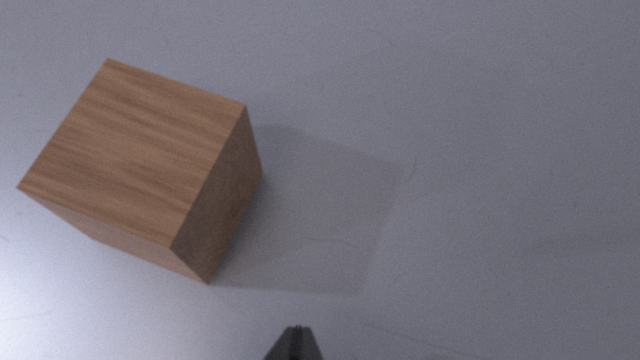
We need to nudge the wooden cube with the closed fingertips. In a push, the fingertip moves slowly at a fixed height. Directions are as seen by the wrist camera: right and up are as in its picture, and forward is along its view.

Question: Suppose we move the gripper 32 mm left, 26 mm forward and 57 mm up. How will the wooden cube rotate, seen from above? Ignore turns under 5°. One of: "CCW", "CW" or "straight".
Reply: CCW

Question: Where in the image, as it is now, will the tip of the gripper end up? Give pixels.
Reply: (212, 148)
